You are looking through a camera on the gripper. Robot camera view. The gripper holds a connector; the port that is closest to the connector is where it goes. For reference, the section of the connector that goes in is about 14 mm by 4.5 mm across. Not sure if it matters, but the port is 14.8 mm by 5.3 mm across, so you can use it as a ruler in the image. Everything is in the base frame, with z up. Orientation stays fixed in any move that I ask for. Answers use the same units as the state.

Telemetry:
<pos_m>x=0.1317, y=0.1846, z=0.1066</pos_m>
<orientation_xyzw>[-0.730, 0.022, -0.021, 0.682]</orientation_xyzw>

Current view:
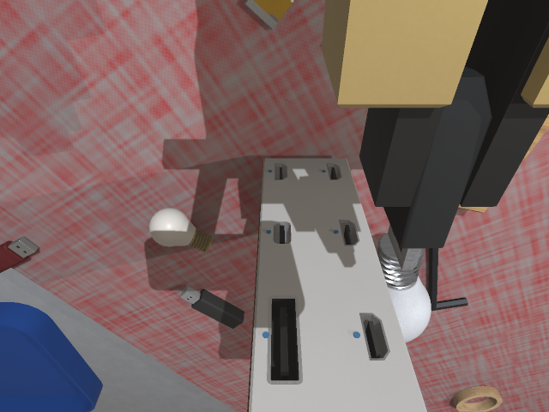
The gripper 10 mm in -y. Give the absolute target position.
x=0.1317, y=0.1746, z=0.1066
